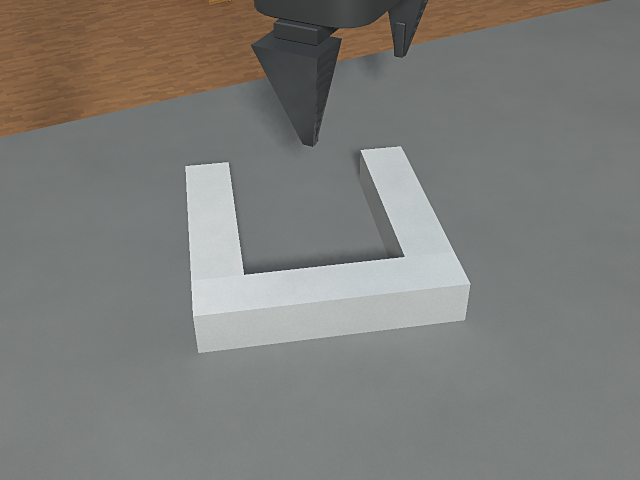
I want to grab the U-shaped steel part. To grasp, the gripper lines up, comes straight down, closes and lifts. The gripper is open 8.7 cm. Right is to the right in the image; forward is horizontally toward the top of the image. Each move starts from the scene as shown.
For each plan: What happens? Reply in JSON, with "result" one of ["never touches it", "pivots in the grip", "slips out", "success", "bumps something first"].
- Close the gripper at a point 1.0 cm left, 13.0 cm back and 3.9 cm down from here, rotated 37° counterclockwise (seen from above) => {"result": "bumps something first"}
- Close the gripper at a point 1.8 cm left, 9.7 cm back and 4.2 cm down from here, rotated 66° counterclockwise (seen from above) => {"result": "bumps something first"}
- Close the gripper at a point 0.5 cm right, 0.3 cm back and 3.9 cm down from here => {"result": "slips out"}
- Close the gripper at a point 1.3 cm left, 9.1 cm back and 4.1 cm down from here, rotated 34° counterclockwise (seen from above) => {"result": "success"}
